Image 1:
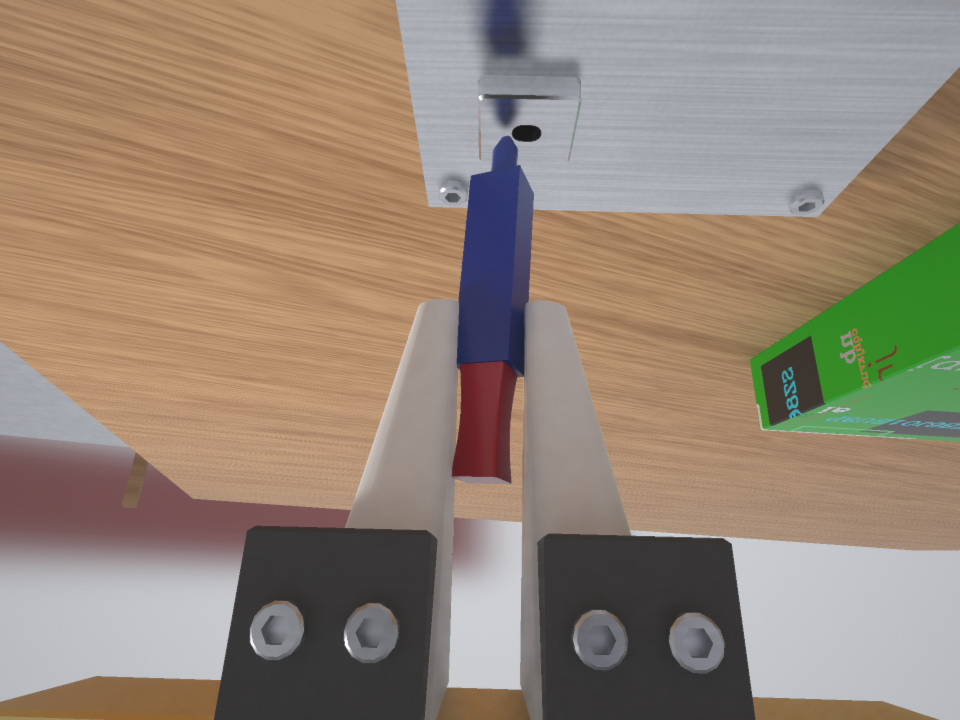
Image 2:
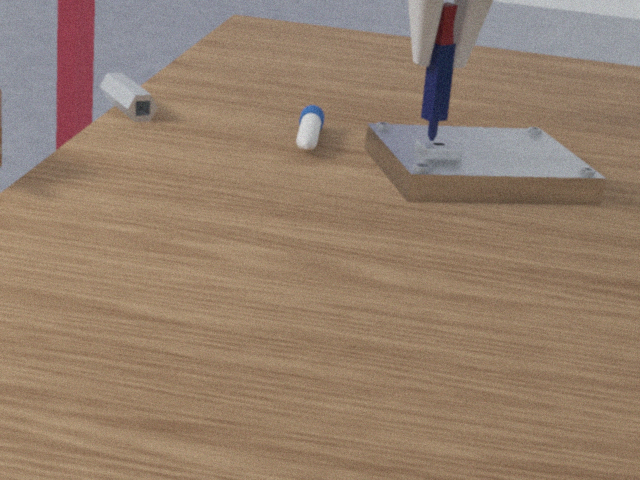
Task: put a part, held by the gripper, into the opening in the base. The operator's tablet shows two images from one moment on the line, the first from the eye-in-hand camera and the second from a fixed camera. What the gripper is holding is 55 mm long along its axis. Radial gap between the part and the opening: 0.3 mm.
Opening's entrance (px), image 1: [526, 133]
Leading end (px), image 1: [506, 138]
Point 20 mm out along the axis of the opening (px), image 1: [525, 237]
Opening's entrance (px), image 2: [439, 144]
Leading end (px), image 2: [431, 140]
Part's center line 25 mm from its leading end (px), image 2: [438, 79]
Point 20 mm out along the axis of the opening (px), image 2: [446, 95]
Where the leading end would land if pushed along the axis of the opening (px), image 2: [431, 143]
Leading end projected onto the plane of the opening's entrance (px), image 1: [506, 132]

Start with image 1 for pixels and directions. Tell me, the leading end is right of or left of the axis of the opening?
Left

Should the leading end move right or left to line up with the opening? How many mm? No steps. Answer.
3.3 mm right

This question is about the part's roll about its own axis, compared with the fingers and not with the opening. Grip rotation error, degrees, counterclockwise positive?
+22°

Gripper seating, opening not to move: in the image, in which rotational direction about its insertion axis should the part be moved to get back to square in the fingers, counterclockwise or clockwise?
Clockwise

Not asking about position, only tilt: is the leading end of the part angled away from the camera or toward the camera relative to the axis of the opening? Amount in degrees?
1 degree toward

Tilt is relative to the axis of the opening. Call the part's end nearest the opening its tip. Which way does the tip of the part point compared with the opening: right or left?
Right

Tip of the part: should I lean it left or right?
Left.

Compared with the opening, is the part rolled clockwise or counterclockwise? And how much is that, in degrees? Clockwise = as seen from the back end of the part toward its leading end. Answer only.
22 degrees counterclockwise

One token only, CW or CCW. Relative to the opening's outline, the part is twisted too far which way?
CCW

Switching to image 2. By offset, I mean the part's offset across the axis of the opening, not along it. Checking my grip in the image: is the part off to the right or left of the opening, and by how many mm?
Left, 3.2 mm

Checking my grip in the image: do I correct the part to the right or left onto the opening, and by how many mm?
Right, 3.2 mm

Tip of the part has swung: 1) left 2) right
2

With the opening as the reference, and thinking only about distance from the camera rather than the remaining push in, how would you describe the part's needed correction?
Further from the camera
